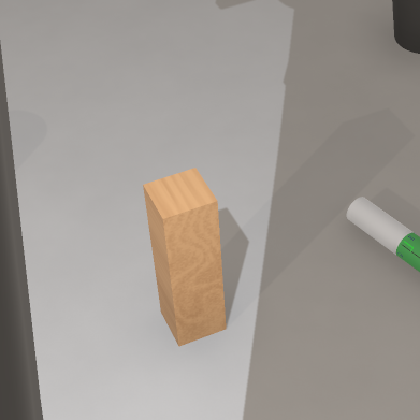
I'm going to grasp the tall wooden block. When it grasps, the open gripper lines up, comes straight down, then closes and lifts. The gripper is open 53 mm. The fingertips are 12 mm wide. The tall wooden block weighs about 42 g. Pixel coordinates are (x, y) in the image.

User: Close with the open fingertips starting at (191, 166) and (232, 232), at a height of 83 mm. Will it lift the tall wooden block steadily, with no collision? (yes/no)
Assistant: yes
